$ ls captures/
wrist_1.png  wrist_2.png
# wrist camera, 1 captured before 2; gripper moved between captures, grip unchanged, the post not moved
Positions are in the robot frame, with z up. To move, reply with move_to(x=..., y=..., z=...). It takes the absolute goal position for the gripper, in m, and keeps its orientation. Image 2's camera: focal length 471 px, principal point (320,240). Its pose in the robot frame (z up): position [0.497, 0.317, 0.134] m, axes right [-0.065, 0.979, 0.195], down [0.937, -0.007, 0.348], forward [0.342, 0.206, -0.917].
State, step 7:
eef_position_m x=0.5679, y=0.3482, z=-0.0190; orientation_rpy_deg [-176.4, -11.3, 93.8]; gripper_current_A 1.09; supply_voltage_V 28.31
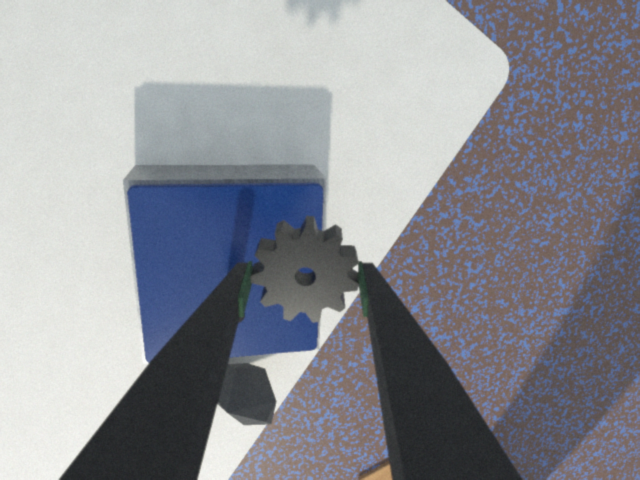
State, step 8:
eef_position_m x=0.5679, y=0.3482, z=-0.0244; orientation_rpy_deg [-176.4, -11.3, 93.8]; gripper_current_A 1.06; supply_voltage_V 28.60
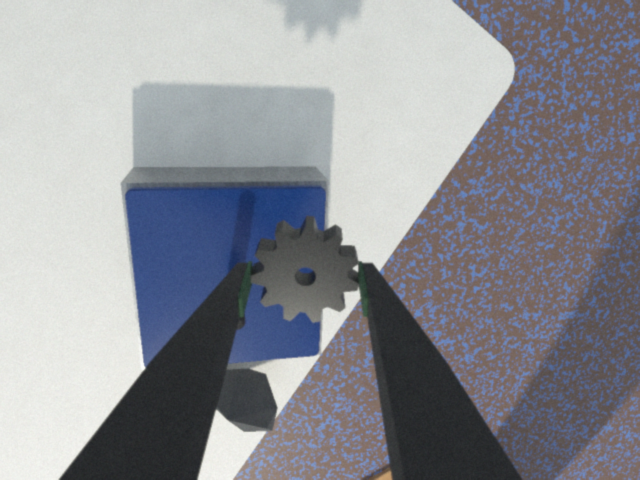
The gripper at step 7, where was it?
x=0.5679, y=0.3482, z=-0.0190
